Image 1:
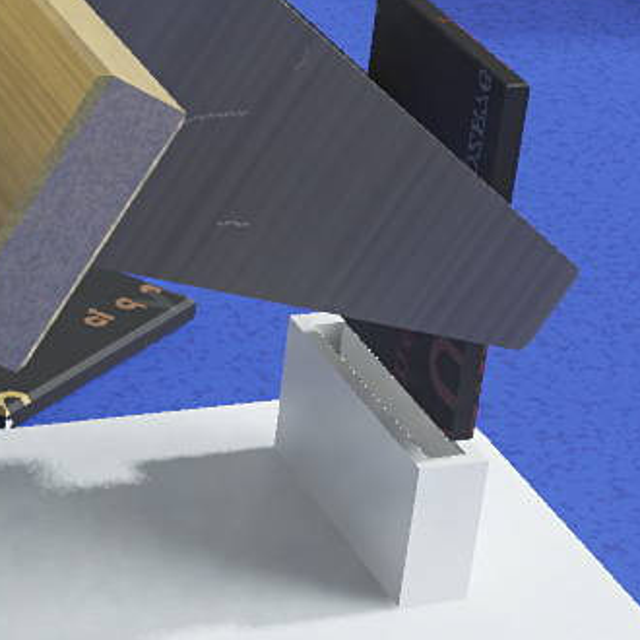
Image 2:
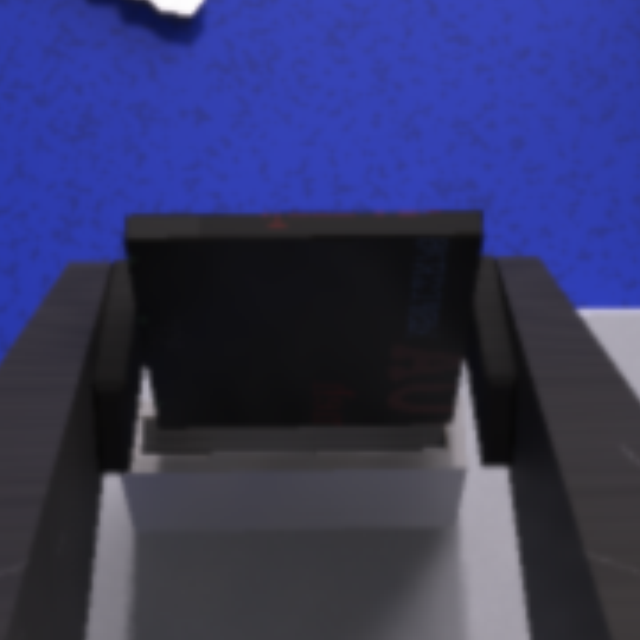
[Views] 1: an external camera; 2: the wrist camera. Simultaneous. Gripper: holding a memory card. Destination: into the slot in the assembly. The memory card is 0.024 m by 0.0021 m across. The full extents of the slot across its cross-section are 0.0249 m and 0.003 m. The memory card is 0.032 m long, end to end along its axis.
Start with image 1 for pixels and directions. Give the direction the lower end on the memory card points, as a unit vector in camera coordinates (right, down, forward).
[-0.03, 0.86, 0.51]
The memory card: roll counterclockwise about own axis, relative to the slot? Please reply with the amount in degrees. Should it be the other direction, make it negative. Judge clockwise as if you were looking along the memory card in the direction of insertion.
0
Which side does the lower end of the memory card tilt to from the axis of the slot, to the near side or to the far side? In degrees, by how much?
0°
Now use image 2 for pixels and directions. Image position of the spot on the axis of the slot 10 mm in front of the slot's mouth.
(292,383)
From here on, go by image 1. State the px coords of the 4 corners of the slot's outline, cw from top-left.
(313,322), (344,319), (462,453), (429,457)
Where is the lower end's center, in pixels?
(401,374)
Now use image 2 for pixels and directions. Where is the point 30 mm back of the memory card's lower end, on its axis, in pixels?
(304,238)
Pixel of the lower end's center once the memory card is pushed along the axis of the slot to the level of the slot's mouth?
(305,423)
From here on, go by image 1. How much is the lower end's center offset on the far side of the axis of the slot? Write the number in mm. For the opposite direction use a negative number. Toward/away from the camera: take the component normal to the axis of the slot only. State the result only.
-0.5
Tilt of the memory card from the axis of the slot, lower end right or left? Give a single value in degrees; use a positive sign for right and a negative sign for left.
0
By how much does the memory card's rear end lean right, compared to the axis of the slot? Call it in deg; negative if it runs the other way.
0
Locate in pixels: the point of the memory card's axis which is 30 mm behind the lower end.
(448,51)
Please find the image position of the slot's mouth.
(385,384)
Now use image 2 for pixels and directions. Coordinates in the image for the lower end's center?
(305,416)
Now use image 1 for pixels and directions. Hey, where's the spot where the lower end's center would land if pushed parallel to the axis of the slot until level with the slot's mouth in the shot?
(399,389)
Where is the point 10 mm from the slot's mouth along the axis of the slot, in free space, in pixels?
(399,282)
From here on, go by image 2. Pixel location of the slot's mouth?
(293,434)
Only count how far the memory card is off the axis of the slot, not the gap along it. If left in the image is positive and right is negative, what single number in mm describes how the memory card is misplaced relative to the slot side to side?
-1.0 mm
